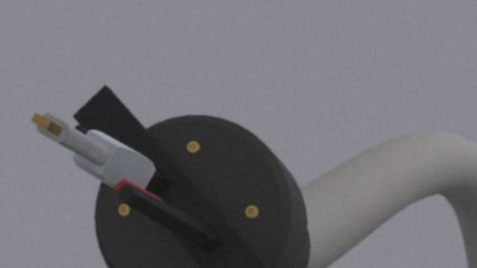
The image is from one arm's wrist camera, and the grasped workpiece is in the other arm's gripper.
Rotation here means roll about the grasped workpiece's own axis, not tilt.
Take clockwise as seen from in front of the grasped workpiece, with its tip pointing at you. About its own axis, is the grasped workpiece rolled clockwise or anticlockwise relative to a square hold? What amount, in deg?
18° anticlockwise
